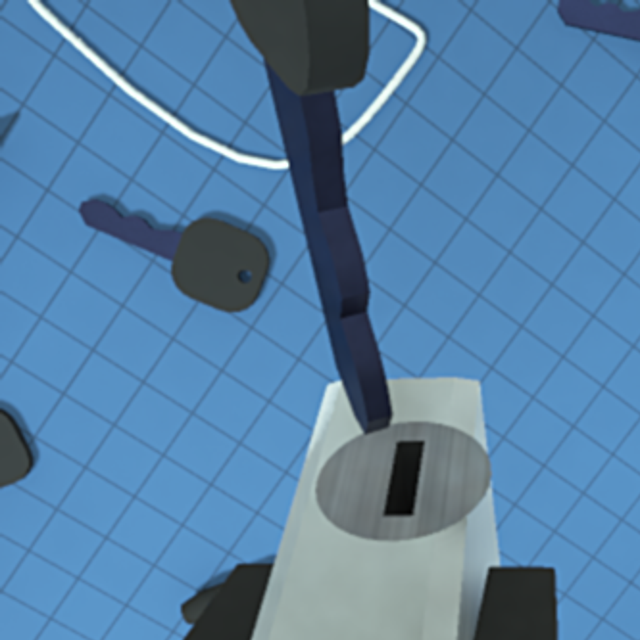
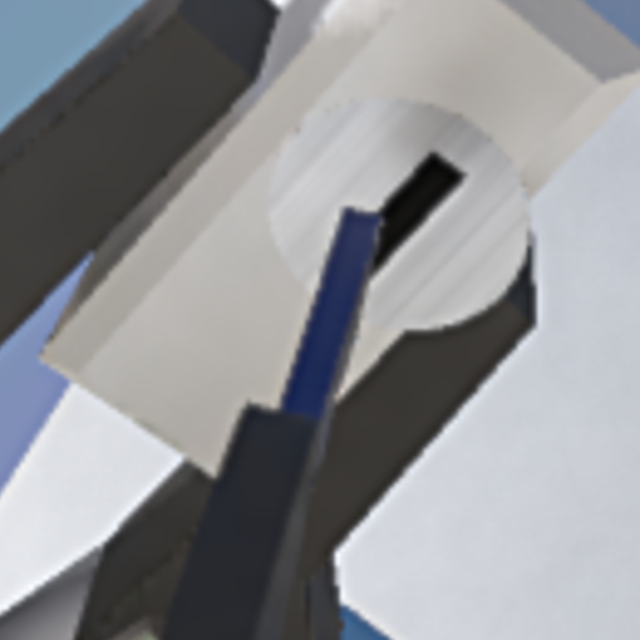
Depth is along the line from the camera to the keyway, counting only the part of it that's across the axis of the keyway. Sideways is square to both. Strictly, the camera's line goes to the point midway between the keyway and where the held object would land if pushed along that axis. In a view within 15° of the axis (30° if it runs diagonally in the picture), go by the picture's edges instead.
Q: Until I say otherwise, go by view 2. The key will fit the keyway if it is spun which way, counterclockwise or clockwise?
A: clockwise

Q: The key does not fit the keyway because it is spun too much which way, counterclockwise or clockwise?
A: counterclockwise

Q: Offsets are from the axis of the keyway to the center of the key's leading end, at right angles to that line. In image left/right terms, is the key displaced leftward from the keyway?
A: Yes

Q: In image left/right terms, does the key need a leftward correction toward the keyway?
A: No

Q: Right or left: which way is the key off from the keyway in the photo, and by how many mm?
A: Left, 2 mm

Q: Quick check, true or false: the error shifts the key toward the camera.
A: True
